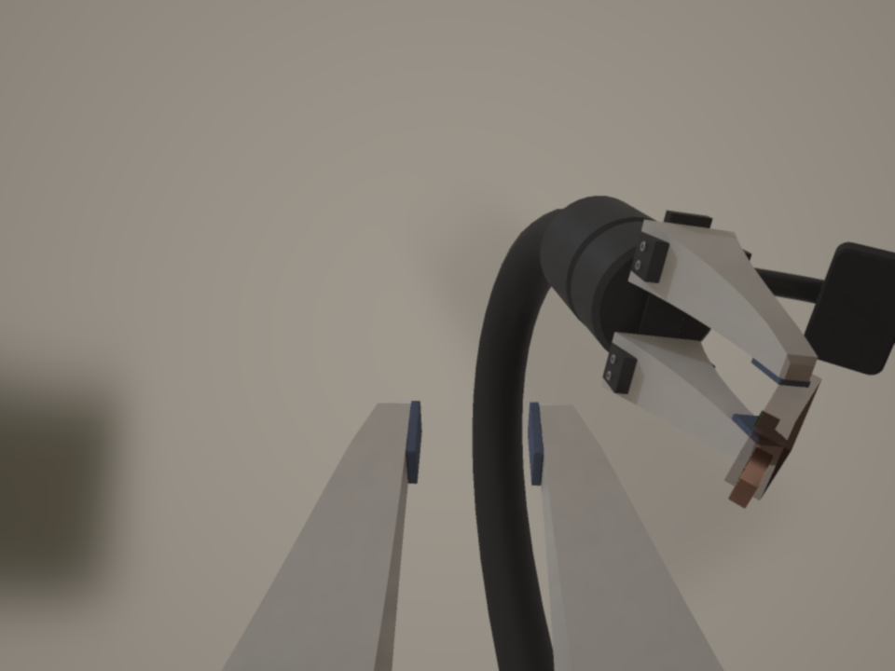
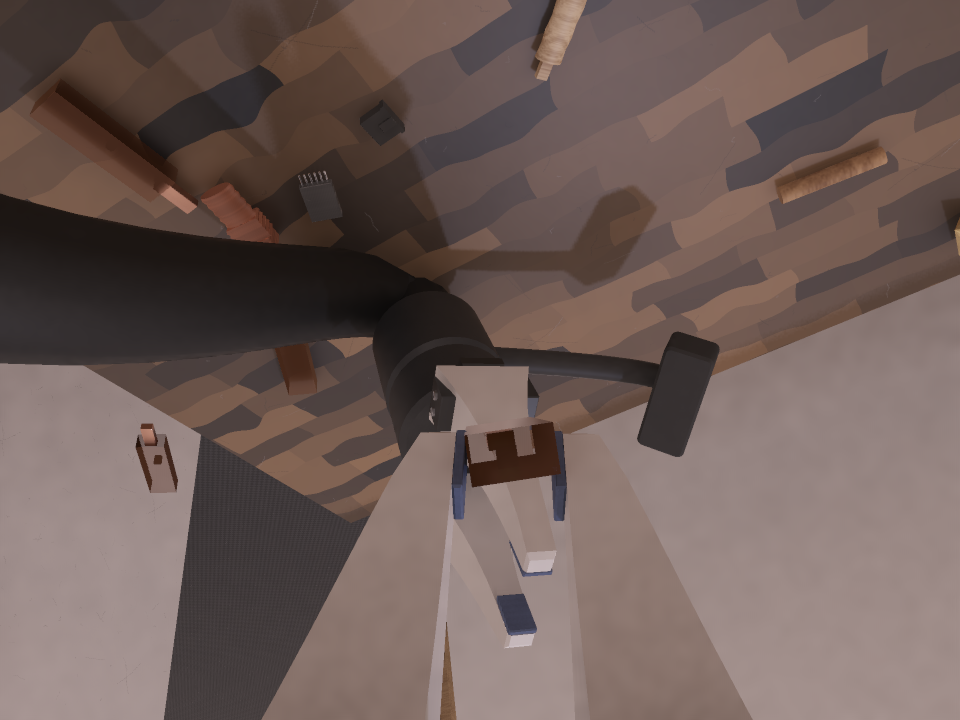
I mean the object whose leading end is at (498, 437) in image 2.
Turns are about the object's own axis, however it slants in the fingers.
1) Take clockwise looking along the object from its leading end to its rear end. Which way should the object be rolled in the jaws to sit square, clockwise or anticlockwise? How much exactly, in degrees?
9° anticlockwise
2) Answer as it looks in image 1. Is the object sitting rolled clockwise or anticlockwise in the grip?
Clockwise
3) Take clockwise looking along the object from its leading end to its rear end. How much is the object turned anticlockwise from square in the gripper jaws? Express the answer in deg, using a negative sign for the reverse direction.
-9
